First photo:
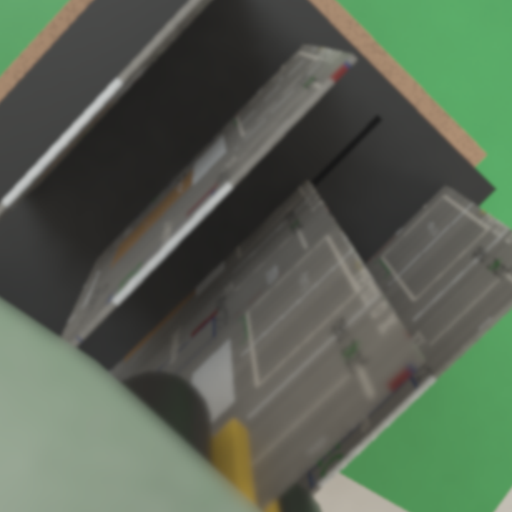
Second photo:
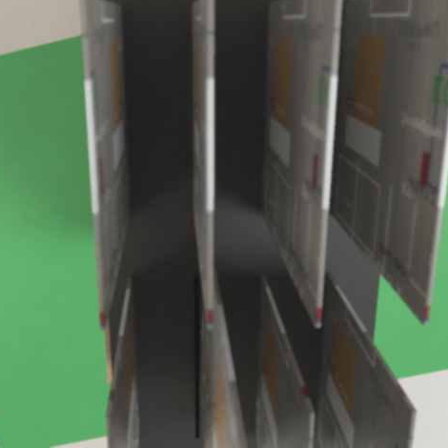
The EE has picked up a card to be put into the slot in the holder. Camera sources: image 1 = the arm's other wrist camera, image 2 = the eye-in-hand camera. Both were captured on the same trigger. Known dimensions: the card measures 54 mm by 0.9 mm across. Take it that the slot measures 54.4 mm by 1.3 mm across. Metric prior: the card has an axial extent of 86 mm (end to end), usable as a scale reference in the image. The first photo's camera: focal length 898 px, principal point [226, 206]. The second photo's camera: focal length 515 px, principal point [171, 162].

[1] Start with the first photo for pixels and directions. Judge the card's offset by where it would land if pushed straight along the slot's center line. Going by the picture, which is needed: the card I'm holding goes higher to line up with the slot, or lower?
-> higher
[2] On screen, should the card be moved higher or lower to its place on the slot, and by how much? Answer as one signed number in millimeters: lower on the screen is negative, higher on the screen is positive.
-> +10.7 mm
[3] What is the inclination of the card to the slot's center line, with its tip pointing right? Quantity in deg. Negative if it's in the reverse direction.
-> 0
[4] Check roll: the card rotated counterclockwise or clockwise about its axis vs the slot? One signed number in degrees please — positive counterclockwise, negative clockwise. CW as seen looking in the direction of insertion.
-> -1
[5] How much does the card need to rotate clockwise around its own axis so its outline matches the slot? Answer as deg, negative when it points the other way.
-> -1
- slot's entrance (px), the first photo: [272, 225]
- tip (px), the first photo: [201, 285]
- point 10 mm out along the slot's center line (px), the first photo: [276, 238]
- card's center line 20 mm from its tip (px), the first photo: [201, 321]
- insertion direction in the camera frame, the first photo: [-0.02, -0.20, 0.98]
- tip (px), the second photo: [203, 312]
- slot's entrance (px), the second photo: [196, 360]
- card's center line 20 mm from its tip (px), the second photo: [208, 358]
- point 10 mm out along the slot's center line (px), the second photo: [198, 384]
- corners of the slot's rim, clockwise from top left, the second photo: [194, 278], [198, 278], [199, 435], [195, 435]
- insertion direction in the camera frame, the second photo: [0.00, -0.27, 0.96]
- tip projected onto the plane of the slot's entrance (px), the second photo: [203, 308]
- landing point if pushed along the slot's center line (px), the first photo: [201, 282]
